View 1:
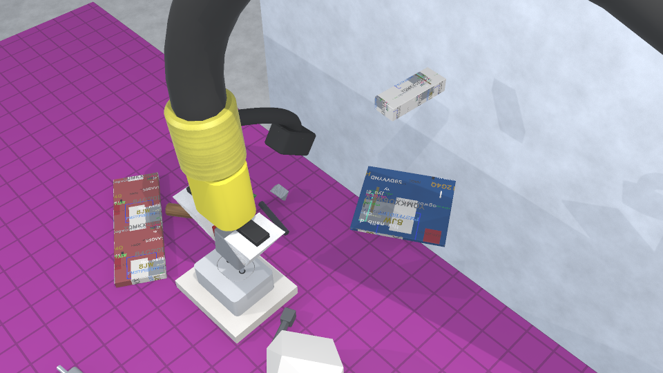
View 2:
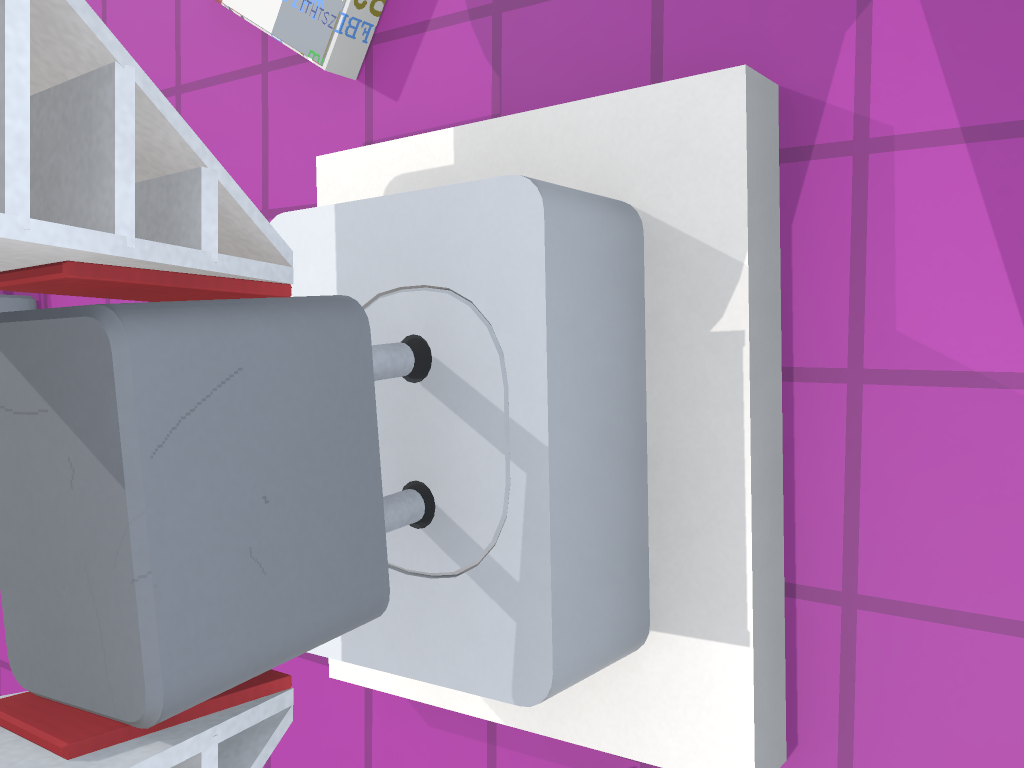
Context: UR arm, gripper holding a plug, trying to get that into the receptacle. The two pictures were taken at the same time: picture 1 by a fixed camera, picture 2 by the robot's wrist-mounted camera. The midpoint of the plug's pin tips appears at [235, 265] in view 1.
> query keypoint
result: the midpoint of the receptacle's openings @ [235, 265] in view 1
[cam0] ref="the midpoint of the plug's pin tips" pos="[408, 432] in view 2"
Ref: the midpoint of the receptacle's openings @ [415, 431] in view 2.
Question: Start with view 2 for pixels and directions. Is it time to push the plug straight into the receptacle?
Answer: No. Swing the plug's rear end 4.6° up in the image and 3.0° farther from the camera, pivoting on its tip. Then guide it straight in.

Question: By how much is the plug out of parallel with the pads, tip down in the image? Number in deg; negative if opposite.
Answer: -6.1
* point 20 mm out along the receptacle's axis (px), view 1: [233, 253]
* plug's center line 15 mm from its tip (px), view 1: [235, 255]
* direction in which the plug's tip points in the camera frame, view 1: [-0.08, 0.67, 0.73]
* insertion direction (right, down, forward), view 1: [0.01, 0.68, 0.73]
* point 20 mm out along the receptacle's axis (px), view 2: [295, 445]
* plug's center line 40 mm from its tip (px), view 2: [137, 496]
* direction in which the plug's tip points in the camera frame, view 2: [0.54, -0.11, 0.84]
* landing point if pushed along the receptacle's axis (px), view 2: [414, 431]
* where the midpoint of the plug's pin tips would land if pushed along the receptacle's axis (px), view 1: [235, 265]
